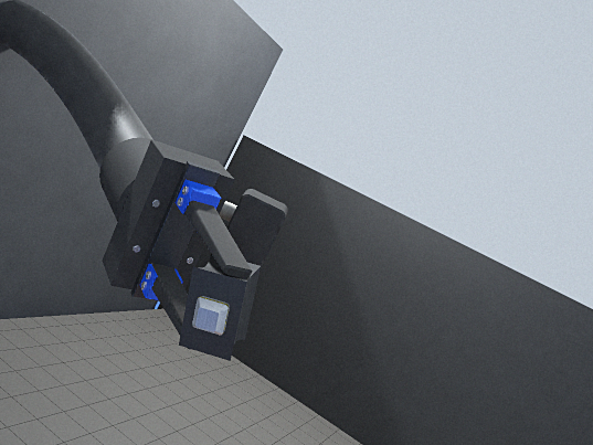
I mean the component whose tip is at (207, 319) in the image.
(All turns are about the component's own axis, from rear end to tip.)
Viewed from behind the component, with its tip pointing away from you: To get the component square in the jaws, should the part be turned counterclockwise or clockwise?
counterclockwise

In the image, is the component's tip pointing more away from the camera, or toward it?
toward
